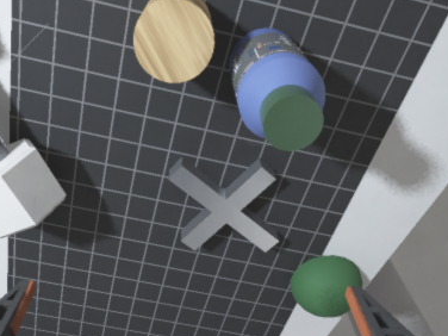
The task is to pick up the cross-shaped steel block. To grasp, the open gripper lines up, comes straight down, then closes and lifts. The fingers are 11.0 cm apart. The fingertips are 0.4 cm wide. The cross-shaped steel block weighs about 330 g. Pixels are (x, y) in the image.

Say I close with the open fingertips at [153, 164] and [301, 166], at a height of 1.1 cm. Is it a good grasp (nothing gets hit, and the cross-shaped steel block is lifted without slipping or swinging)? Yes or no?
No
